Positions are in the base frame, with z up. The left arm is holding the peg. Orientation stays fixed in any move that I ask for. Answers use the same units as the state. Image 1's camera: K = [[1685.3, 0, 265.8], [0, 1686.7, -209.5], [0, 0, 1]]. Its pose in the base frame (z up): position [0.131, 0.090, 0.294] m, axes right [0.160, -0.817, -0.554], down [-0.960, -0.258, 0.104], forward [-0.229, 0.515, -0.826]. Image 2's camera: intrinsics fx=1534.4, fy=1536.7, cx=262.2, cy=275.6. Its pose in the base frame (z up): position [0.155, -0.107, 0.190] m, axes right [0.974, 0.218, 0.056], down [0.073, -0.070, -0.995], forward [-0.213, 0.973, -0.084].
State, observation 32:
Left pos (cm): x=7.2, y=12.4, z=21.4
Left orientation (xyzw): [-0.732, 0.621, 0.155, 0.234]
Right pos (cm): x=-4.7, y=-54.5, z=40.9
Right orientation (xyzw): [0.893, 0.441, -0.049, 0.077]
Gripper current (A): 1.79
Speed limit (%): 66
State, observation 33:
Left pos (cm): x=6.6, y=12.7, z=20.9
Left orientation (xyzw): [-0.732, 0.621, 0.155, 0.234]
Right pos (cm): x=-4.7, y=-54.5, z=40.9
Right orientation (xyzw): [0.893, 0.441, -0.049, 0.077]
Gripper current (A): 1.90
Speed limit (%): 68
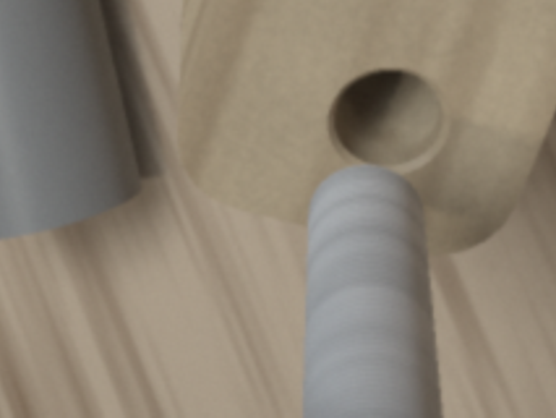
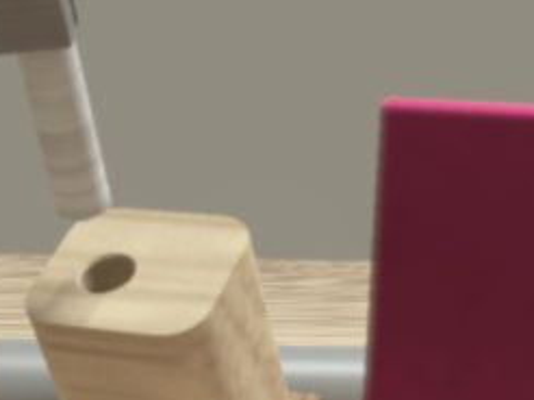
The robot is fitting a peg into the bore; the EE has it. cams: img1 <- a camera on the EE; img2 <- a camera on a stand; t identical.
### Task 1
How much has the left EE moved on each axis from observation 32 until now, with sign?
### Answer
x=-0.6, y=0.3, z=-0.5
